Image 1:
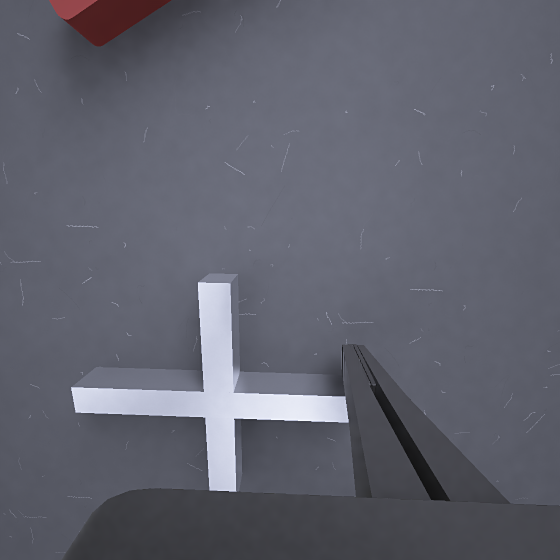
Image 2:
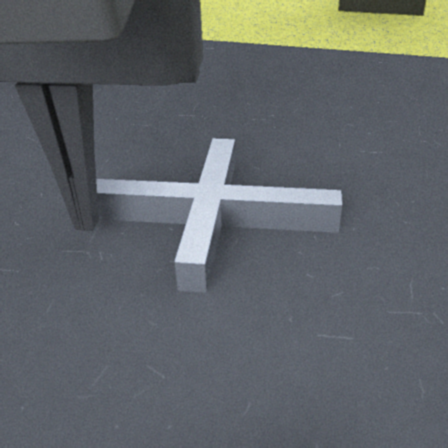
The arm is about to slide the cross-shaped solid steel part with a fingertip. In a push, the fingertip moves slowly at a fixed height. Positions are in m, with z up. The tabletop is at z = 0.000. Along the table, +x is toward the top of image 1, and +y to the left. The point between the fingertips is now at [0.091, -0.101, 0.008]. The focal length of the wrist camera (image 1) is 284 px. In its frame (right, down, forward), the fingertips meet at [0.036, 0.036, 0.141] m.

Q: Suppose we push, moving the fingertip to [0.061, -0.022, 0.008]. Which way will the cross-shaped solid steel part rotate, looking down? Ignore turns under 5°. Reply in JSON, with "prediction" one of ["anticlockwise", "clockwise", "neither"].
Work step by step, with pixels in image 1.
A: The push goes from [351, 352] to [199, 401].
In image 1, it goes mostly left.
The center of mass is at [223, 393].
The push's line passes through the center of mass.
Pushing left, through the center of mass, slides it with almost no turn.
Answer: {"prediction": "neither"}
